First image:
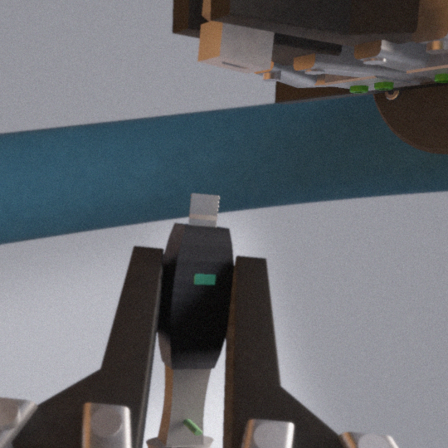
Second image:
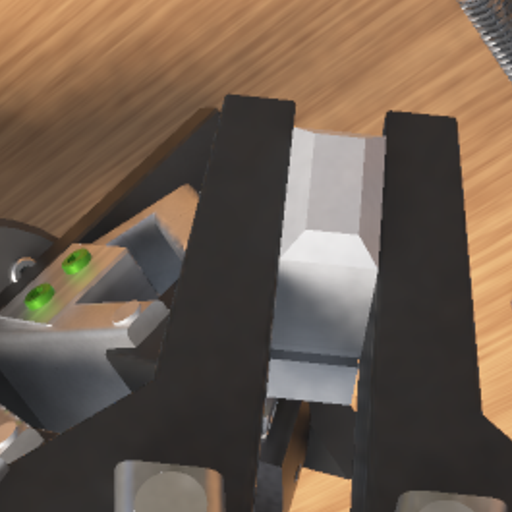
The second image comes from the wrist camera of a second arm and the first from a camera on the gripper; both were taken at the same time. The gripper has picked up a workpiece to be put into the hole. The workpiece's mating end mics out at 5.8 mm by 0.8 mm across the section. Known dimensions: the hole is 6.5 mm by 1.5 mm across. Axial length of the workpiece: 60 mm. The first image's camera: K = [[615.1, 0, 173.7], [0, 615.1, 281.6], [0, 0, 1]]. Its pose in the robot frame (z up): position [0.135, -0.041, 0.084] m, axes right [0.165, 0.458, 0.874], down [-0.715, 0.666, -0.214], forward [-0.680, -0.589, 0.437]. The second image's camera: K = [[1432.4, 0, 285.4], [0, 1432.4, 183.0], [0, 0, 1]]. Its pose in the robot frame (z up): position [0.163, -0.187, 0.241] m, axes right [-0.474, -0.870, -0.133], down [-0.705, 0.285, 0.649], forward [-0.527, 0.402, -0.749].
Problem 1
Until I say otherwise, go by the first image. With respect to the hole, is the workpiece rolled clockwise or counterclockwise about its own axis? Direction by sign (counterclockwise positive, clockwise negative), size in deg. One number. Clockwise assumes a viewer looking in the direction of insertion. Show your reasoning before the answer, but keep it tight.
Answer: Across its tip, its midline runs from (191, 193) to (218, 195)
Matched to the hole, that would run from (192, 193) to (216, 195)
So it's rolled about 11° counterclockwise
Final answer: 11
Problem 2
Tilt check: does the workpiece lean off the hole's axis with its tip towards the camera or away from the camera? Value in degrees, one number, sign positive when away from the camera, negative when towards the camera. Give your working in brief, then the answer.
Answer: Tip at (204, 194)
50 mm back along its center line: (179, 445)
If it were straight, that would be at (179, 446)
The difference has a component of 0.5 px away from the camera
At about 1.97 px/mm, that's 0.5 / 1.97 = 0.3 mm
Its tail end leans asin(0.3 / 50) = 0° that way
Final answer: 0
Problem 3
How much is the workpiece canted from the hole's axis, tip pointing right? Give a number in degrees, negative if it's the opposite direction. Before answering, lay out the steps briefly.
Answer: Tip at (204, 194)
50 mm back along its center line: (179, 445)
If it were straight, that would be at (179, 446)
The difference has a component of 0.2 px left
At about 5.01 px/mm, that's 0.2 / 5.01 = 0.0 mm
Its tail end leans asin(0.0 / 50) = 0° that way
Final answer: 0
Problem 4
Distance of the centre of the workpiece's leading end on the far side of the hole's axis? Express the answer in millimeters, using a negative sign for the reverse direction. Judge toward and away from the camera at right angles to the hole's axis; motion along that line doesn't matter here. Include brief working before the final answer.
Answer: The first image: tip at (204, 194), hole at (233, 65)
The second image: tip at (269, 399), hole at (314, 338)
Let g be the gap along the axis, d the offset away from the first image's camera, and s the offset to the right in the first image
s ≈ -3.1 mm
In the first image it looks 23.3 mm out along the axis: 0.98 g + 0.21 d = 23.3
In the second image it looks -3.7 mm across the axis (right is positive): 0.84 d - 0.54 s = -3.7
Solving: g = 25.1 mm, d = -6.4 mm
Final answer: -6.4
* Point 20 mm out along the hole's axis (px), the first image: (223, 169)
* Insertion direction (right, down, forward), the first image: [0.09, -0.99, -0.13]
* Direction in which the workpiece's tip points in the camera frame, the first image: [0.09, -0.99, -0.14]
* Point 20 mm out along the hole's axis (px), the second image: (300, 435)
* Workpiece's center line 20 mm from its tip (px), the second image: (263, 476)
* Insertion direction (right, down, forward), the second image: [0.05, -0.57, -0.82]
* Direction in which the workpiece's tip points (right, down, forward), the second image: [0.05, -0.57, -0.82]
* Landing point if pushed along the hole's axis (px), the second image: (281, 274)
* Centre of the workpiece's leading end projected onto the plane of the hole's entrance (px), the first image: (218, 56)
